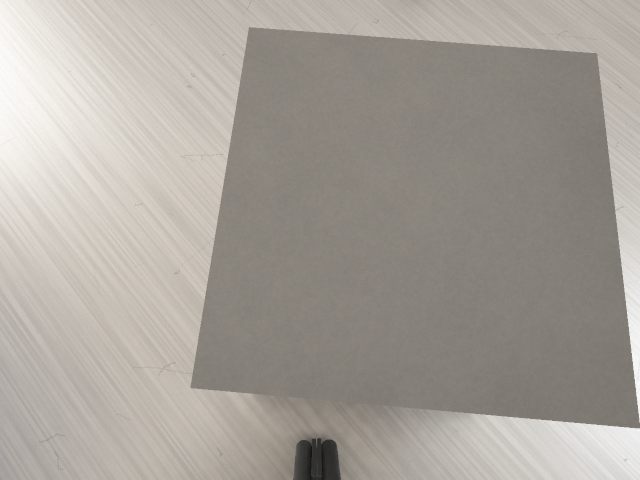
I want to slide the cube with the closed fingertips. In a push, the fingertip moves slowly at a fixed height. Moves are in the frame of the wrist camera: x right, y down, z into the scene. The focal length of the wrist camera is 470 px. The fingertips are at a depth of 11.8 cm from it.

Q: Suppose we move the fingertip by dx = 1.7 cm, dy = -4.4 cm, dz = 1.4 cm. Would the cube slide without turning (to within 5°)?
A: Yes
